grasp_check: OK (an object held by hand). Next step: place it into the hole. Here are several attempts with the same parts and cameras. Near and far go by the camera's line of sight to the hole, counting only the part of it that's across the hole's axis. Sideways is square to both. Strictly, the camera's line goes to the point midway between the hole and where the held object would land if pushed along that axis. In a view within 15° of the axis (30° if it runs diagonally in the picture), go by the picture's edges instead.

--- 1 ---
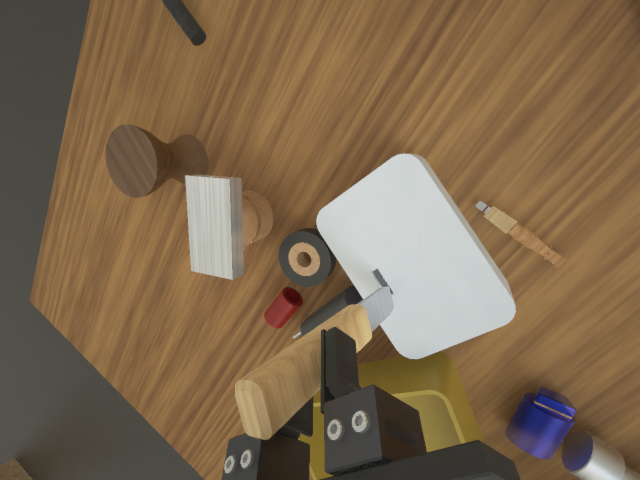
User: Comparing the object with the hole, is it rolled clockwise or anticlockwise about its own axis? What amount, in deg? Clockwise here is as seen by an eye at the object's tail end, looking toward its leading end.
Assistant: 18 deg clockwise
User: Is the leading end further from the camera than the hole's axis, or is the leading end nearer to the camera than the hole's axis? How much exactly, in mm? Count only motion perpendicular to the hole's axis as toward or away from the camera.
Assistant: 2 mm further
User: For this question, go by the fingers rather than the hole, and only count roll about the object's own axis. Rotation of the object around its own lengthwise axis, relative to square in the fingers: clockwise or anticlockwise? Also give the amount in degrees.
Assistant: 18 deg clockwise
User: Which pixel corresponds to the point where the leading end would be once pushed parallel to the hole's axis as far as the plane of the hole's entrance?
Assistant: (392, 293)
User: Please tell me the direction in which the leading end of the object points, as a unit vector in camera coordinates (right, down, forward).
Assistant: [0.53, -0.15, 0.83]
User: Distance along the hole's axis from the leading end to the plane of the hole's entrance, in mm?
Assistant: 5 mm

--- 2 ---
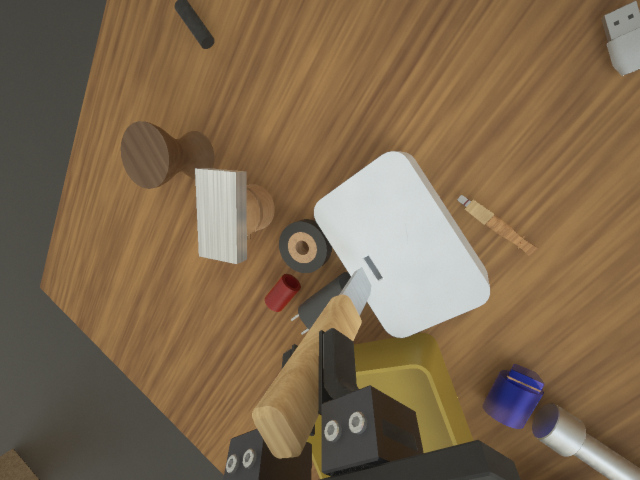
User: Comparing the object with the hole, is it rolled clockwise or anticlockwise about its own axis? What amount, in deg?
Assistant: 8 deg clockwise
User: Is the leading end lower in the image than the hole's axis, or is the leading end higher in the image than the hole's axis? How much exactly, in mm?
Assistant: 2 mm higher
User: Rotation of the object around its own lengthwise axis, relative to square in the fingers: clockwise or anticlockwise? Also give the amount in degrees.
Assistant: 9 deg clockwise
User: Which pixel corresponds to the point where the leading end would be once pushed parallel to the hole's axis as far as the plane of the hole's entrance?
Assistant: (375, 265)
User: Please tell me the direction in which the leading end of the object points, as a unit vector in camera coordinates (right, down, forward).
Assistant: [0.35, -0.30, 0.89]
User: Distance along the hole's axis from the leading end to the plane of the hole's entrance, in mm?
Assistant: 22 mm

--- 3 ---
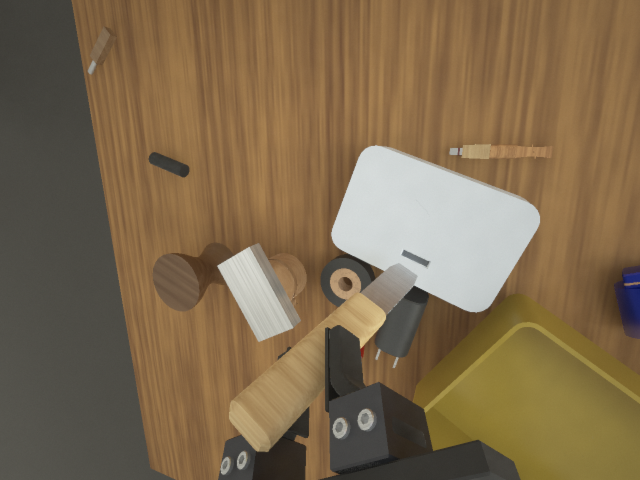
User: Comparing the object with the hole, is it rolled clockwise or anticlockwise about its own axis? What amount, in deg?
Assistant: 5 deg clockwise
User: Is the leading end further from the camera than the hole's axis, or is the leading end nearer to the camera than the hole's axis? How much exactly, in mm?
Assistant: 2 mm nearer
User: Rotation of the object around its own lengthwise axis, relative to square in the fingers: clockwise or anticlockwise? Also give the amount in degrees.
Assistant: 28 deg anticlockwise
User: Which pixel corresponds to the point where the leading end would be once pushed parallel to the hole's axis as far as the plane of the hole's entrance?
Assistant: (415, 255)
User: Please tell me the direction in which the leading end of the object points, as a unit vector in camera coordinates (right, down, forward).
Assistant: [0.61, -0.36, 0.70]
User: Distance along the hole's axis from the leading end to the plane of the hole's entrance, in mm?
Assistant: 27 mm

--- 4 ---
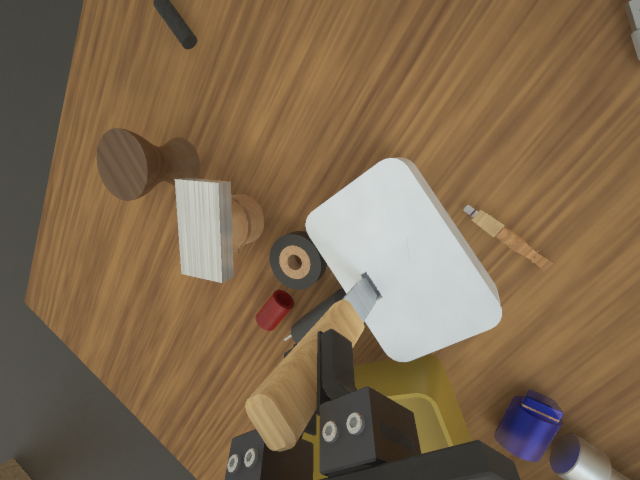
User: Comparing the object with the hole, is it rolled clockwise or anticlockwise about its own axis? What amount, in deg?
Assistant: 0 deg
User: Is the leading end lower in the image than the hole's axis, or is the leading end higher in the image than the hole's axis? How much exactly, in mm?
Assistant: 0 mm
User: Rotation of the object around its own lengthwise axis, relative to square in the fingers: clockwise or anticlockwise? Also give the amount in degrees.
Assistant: 0 deg
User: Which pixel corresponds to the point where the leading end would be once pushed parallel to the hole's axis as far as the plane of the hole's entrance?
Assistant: (371, 286)
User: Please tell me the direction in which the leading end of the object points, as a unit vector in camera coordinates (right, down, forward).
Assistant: [0.39, -0.22, 0.89]
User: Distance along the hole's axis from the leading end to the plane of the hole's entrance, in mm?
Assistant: 1 mm

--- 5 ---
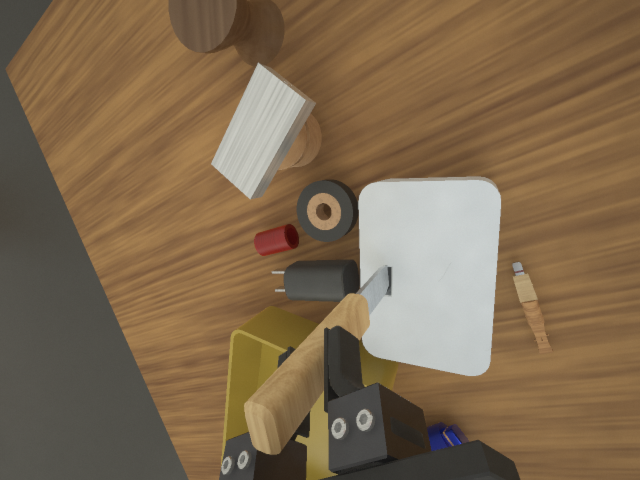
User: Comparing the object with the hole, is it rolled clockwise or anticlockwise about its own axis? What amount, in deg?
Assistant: 3 deg anticlockwise
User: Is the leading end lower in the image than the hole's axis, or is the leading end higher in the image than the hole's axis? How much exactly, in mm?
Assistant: 4 mm higher
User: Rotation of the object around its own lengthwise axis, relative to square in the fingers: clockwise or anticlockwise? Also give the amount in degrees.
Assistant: 30 deg clockwise
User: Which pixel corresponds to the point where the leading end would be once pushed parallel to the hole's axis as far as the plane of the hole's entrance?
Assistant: (387, 274)
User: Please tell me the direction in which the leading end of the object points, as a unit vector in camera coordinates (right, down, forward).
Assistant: [0.49, -0.32, 0.81]
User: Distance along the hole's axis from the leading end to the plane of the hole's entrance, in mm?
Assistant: 1 mm

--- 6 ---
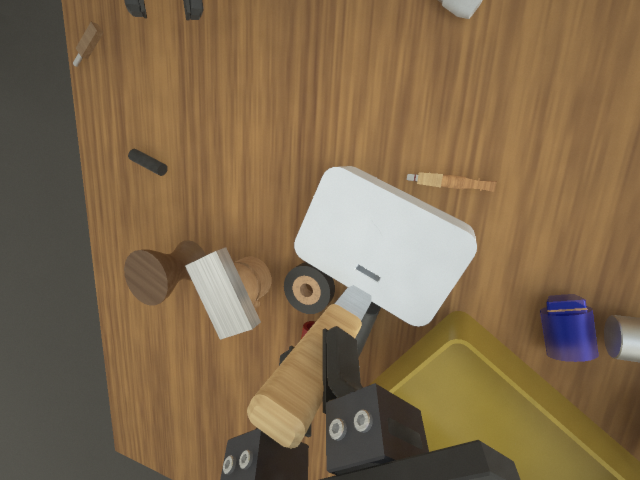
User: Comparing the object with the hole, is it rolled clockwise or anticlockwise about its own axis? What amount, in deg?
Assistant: 0 deg
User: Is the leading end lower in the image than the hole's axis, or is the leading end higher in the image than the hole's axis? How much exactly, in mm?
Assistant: 1 mm lower
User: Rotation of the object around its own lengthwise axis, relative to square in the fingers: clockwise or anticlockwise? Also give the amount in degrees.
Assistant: 29 deg anticlockwise
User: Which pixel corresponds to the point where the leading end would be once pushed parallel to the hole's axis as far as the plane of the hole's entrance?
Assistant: (373, 276)
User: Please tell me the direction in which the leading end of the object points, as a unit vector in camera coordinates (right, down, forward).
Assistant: [0.33, -0.19, 0.92]
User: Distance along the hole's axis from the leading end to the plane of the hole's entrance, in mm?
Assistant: 27 mm

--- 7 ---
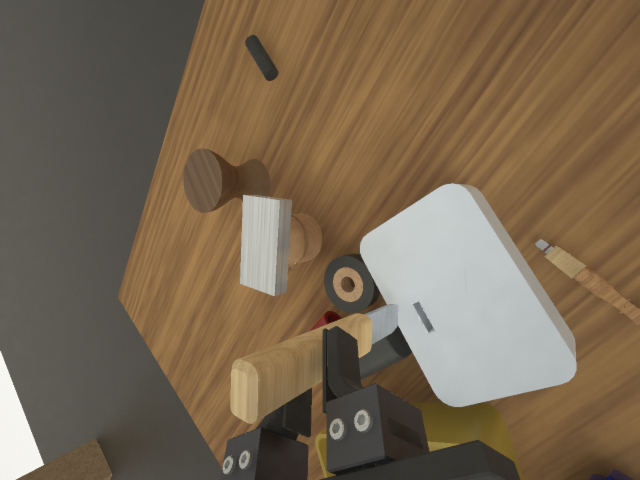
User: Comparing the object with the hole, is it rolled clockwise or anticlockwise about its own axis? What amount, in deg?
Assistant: 32 deg clockwise
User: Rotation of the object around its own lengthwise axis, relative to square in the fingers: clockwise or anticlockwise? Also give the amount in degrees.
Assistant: 33 deg clockwise
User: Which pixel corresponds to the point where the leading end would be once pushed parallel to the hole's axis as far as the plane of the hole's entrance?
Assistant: (400, 312)
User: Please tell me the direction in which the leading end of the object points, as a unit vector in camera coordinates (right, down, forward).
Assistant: [0.58, -0.02, 0.81]
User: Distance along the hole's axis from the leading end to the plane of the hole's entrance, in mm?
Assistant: 5 mm
